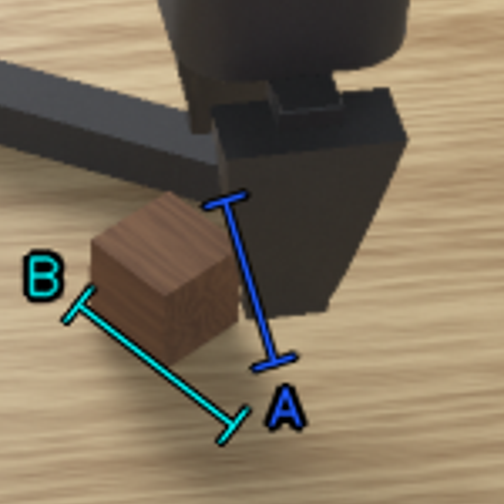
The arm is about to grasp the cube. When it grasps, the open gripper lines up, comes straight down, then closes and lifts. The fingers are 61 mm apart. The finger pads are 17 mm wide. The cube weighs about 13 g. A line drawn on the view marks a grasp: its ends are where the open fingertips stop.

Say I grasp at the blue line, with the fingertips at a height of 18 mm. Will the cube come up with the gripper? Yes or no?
No
